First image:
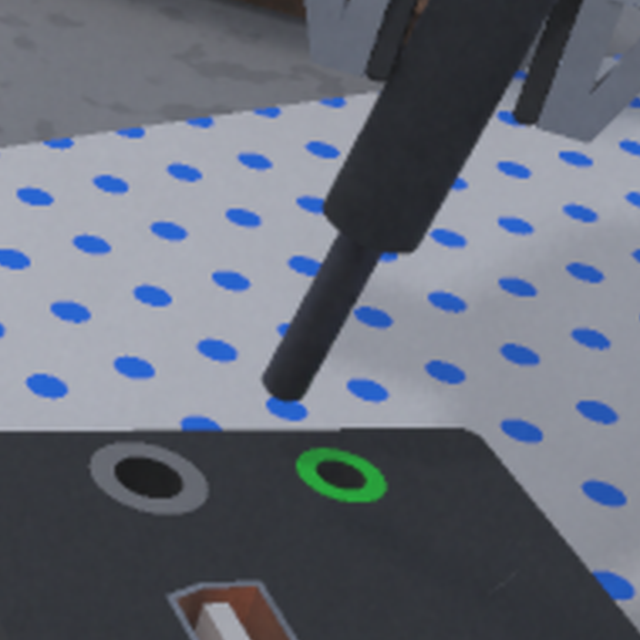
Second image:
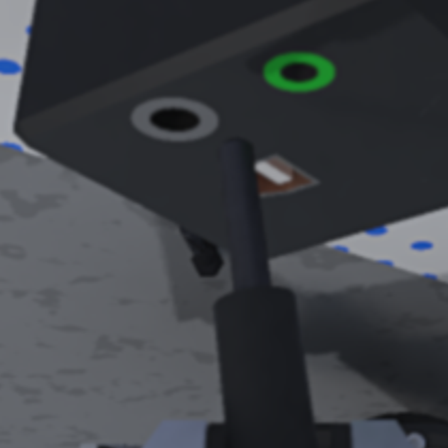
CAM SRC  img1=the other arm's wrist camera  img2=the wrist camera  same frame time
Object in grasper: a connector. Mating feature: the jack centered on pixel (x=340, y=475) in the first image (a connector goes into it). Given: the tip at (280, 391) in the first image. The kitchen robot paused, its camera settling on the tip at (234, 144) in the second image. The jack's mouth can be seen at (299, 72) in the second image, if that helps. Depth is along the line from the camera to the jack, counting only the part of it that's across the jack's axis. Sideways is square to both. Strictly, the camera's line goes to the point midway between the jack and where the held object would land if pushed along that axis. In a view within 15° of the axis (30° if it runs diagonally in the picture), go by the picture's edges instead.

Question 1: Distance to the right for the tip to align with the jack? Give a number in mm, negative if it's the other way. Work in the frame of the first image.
+7.2
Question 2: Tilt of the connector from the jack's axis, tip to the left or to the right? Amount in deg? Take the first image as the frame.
left, 8°
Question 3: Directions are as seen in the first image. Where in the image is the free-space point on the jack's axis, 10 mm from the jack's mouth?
(374, 383)
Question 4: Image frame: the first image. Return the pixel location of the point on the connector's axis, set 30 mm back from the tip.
(437, 101)
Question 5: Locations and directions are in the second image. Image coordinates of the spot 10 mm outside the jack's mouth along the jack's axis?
(299, 152)
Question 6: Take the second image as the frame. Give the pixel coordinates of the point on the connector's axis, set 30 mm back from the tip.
(270, 426)
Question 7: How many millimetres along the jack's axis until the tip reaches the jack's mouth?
7.7 mm
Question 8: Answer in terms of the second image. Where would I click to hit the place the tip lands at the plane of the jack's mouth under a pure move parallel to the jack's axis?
(237, 84)
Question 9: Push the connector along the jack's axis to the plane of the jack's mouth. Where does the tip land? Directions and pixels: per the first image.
(256, 462)
